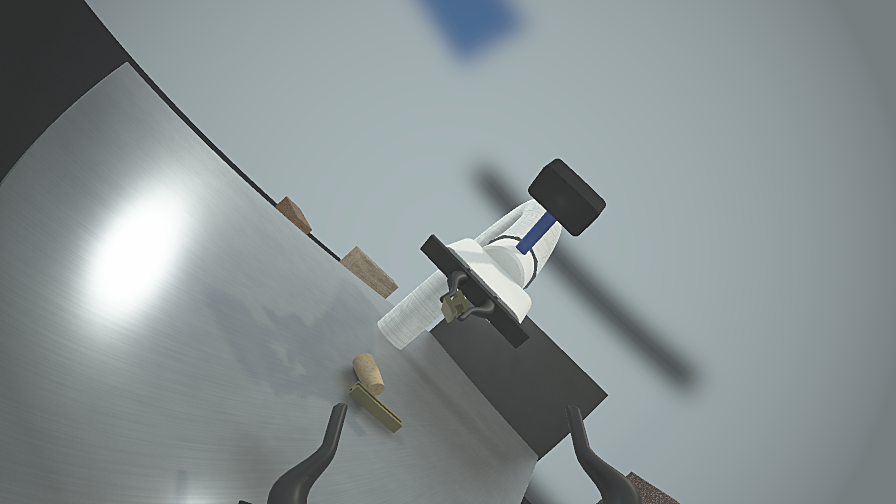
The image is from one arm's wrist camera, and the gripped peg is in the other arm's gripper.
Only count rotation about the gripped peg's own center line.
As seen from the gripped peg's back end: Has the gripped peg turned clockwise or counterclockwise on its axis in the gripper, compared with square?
Counterclockwise
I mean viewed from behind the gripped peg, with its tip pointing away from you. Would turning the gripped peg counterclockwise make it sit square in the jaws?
No
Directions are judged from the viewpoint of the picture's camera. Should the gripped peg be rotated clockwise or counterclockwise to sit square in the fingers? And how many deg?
16° counterclockwise
